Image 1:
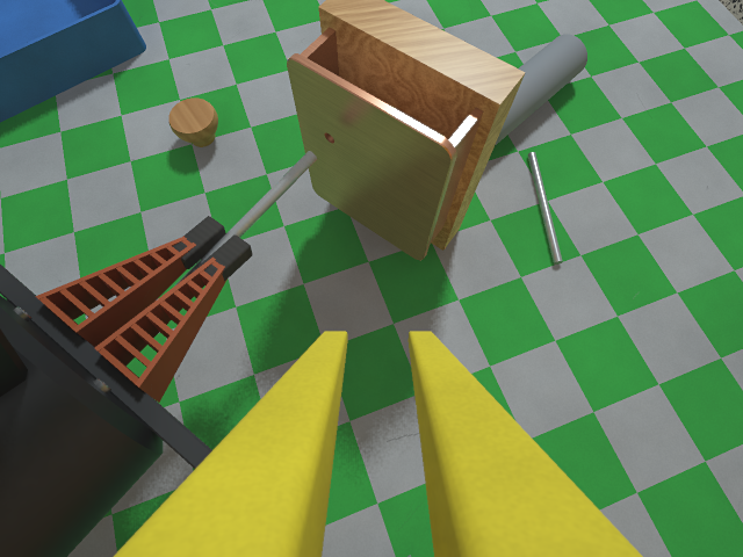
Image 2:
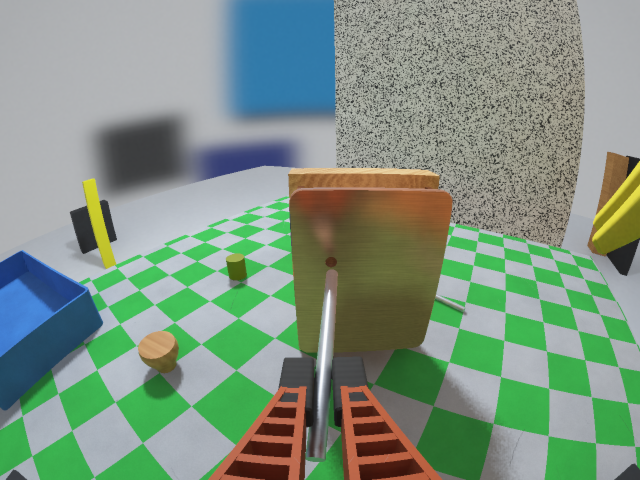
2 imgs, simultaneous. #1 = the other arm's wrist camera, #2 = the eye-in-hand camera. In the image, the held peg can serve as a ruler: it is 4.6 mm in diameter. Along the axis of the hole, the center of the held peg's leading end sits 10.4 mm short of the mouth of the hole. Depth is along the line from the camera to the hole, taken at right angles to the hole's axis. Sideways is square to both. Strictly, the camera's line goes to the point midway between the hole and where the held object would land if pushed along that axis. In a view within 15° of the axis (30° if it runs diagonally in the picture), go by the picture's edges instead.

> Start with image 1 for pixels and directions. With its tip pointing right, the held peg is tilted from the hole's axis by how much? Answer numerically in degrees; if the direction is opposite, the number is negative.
+1.1

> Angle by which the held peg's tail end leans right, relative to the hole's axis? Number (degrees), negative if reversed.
-1.1
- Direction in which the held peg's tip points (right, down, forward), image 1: [0.65, -0.73, 0.19]
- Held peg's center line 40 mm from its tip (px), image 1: [240, 228]
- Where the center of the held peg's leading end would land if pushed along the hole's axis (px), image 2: [331, 261]
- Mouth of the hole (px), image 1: [329, 138]
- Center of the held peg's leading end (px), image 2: [332, 274]
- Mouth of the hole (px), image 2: [331, 262]
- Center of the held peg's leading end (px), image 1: [313, 155]
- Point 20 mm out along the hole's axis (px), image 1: [297, 172]
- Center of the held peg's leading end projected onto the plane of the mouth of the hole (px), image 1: [329, 137]
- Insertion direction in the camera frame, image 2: [0.00, -0.40, 0.92]

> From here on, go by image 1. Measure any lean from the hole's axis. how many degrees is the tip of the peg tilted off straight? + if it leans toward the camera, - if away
+7.6°

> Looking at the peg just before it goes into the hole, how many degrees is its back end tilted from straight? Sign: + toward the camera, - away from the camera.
-7.6°
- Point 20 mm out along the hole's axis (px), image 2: [333, 287]
